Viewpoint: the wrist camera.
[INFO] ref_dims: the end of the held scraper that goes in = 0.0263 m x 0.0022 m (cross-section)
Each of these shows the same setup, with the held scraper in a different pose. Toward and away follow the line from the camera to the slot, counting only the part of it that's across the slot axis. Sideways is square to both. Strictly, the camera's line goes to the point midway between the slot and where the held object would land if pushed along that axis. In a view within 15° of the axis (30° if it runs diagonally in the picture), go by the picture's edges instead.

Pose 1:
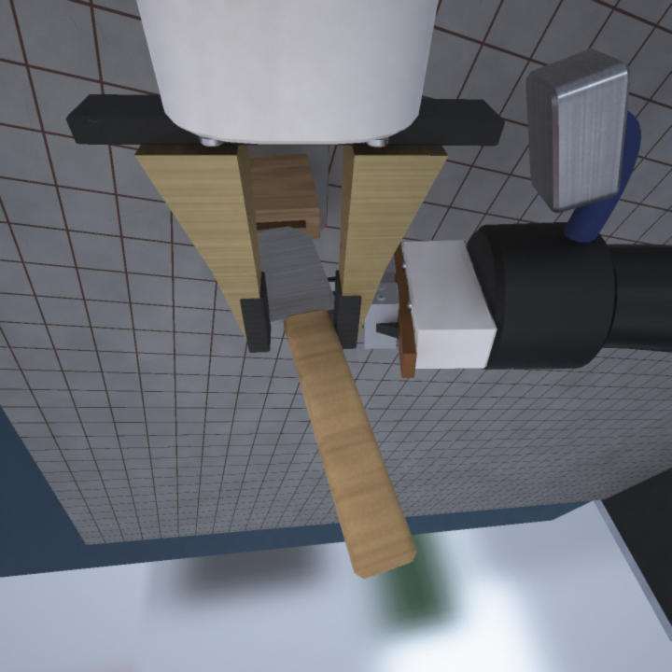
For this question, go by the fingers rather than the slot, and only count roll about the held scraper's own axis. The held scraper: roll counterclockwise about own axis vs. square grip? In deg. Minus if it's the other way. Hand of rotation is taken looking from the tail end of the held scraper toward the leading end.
-1

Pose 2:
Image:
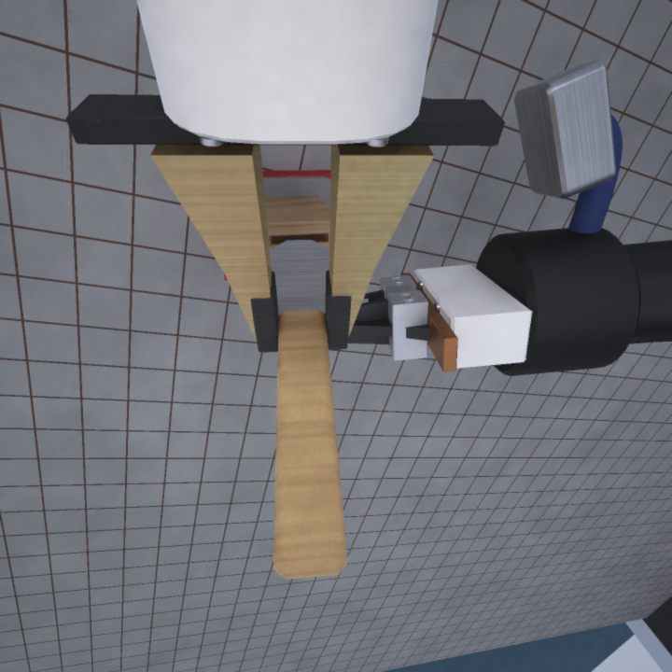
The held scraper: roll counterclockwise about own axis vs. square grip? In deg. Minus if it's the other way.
0

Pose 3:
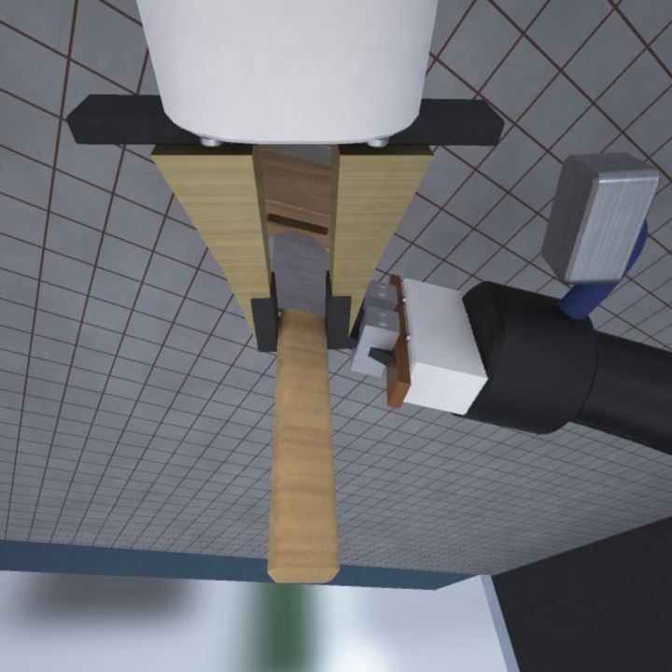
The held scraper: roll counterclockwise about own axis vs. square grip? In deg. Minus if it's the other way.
-22

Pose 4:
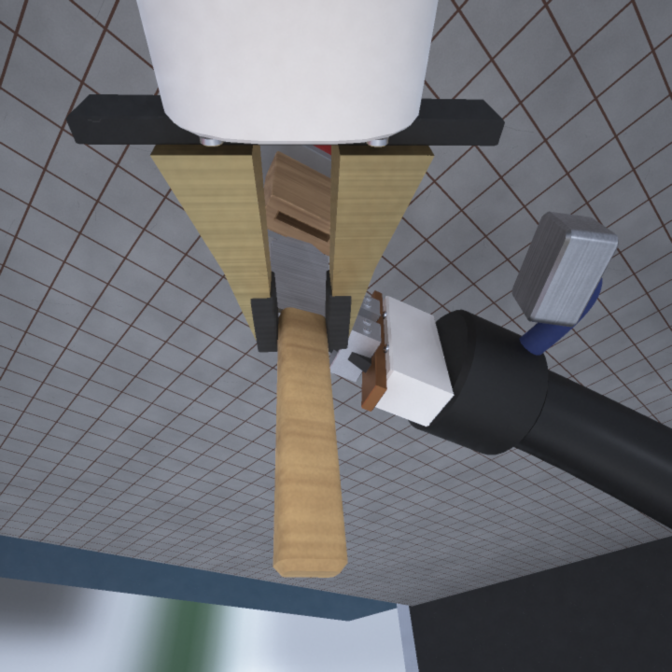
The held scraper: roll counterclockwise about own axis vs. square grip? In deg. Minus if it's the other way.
-21

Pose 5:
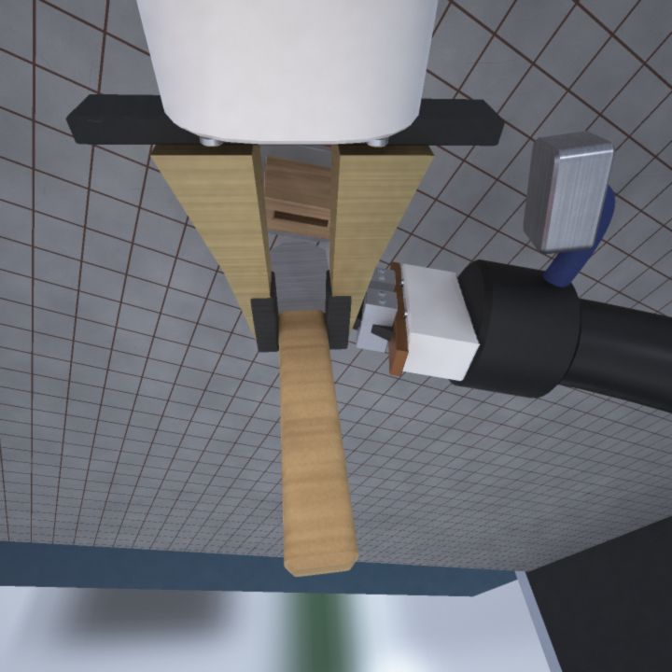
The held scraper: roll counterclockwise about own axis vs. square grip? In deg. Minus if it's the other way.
0

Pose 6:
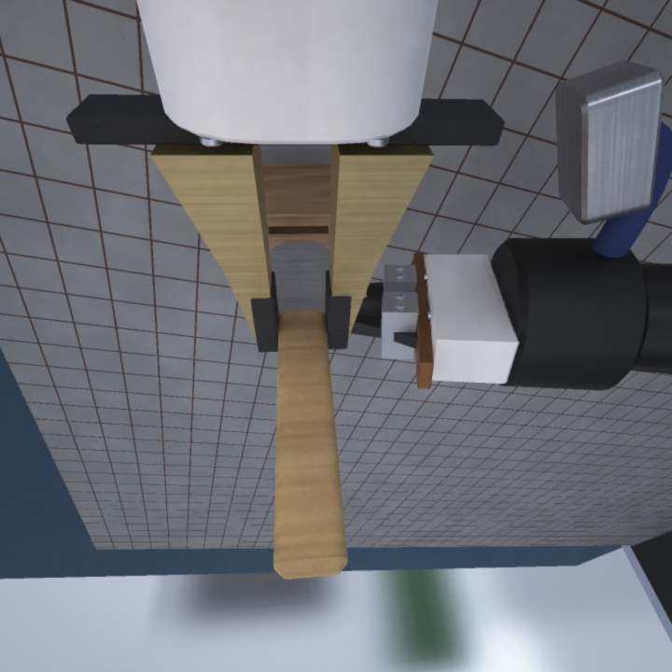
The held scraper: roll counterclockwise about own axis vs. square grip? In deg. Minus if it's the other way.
0

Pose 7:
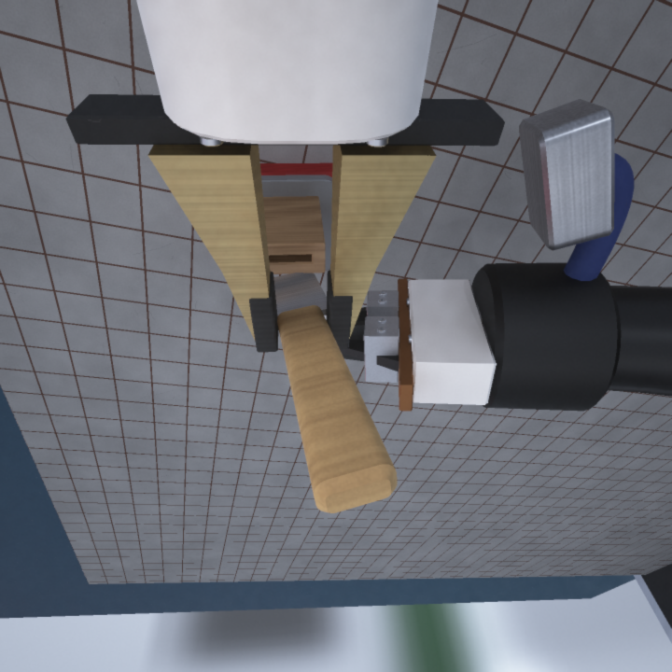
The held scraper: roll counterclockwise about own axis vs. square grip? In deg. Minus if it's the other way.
+9

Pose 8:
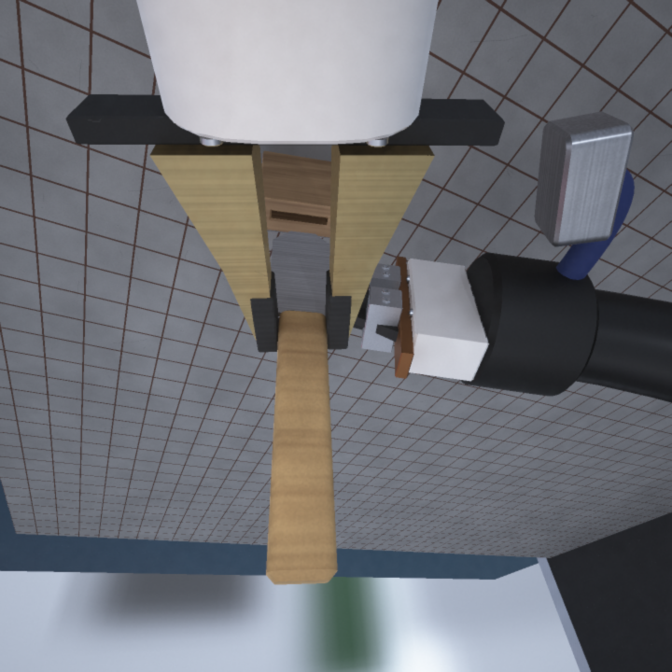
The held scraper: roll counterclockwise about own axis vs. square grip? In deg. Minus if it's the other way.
-8
